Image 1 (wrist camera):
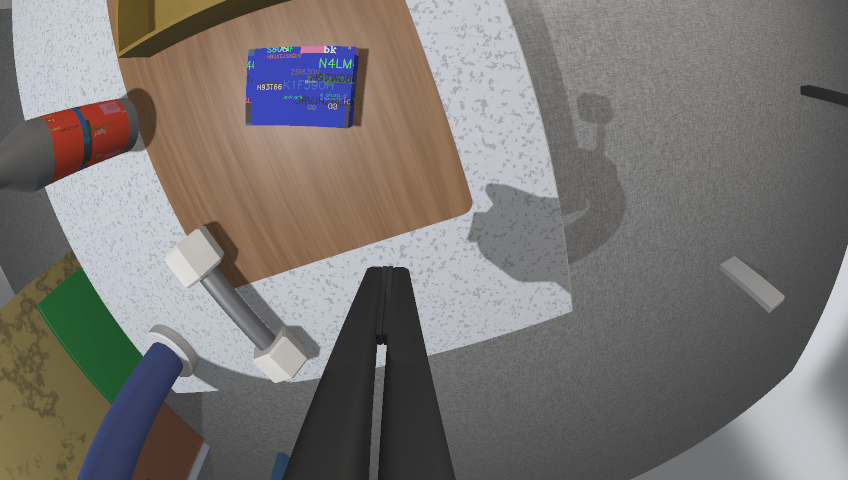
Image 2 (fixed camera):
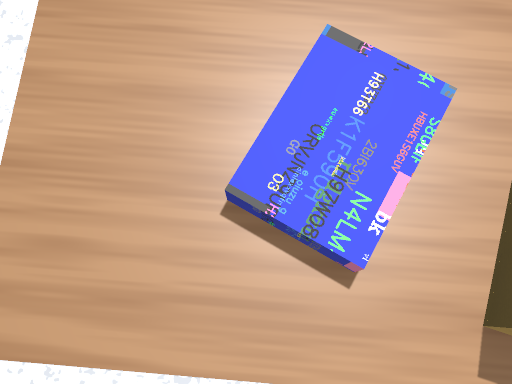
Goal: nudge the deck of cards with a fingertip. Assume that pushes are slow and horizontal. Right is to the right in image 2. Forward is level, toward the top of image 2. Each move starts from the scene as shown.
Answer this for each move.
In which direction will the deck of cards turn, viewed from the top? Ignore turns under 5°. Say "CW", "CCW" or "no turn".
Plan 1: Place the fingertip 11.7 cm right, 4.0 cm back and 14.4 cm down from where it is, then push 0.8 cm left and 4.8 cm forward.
CW
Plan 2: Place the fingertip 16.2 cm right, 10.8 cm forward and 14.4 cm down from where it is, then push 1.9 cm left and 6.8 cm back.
CW
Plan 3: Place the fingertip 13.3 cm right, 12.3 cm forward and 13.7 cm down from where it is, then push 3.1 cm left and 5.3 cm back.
CCW
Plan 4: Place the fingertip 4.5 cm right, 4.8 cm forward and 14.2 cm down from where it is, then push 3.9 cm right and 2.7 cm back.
CCW
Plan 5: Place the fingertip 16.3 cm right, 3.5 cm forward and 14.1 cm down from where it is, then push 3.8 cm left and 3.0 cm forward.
CCW
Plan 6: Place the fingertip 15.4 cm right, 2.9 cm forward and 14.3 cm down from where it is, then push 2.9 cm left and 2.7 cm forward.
CCW
